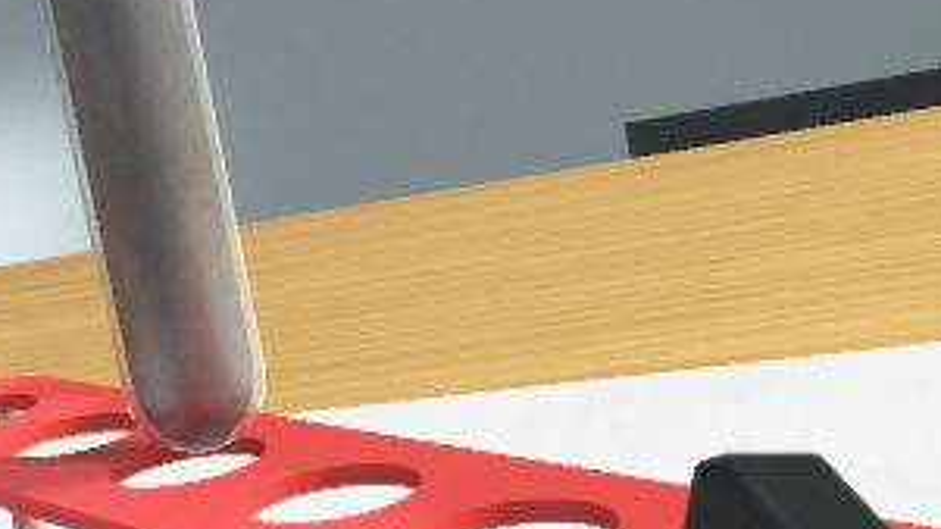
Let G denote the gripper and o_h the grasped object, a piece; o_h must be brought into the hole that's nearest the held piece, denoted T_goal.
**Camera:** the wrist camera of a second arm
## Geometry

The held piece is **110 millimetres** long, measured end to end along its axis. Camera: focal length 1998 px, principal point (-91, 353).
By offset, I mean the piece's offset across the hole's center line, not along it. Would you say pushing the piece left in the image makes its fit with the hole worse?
No
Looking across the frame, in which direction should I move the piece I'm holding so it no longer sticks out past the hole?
To the left.
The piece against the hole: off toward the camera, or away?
away
